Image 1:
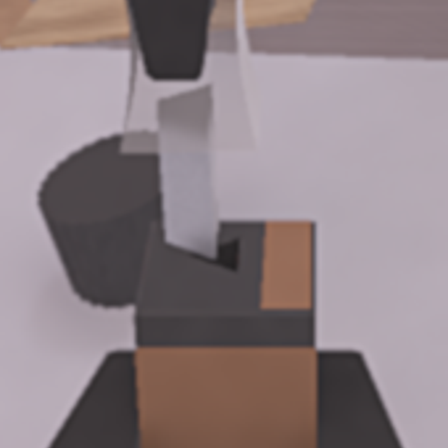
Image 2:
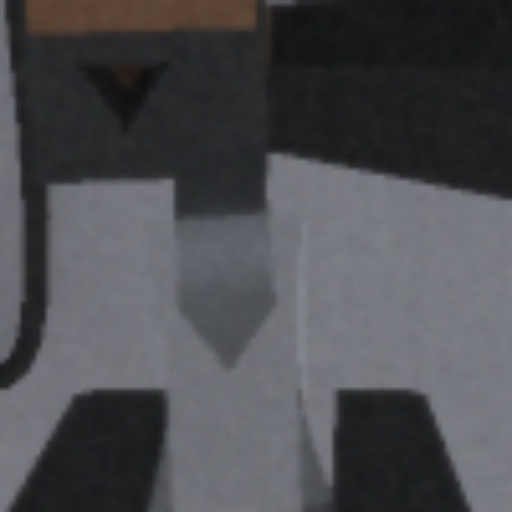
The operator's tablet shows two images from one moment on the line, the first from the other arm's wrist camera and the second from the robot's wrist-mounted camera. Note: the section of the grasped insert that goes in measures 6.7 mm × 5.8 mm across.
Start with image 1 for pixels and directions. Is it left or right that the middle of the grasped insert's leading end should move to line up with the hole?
Right

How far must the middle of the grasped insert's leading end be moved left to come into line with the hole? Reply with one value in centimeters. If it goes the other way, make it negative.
-0.25

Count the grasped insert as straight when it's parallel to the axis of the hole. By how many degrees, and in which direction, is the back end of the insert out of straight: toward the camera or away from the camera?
3°, toward the camera

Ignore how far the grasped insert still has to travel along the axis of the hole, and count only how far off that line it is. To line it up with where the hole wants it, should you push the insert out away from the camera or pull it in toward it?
Push out

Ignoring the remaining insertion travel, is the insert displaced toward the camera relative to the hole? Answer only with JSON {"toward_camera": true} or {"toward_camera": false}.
{"toward_camera": true}
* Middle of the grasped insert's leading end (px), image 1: (200, 241)
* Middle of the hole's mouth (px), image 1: (221, 254)
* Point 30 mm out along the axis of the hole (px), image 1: (214, 31)
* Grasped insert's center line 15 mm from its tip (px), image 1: (193, 131)
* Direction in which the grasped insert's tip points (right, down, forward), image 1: [0.01, 0.90, 0.43]
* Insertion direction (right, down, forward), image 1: [0.00, 0.92, 0.39]
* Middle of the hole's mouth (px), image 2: (124, 87)
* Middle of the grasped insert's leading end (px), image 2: (217, 157)
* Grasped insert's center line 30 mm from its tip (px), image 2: (235, 443)
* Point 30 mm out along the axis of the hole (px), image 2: (103, 351)
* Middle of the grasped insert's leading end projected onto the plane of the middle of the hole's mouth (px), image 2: (218, 103)
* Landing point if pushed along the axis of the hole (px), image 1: (202, 291)

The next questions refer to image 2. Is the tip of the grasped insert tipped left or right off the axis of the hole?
Left
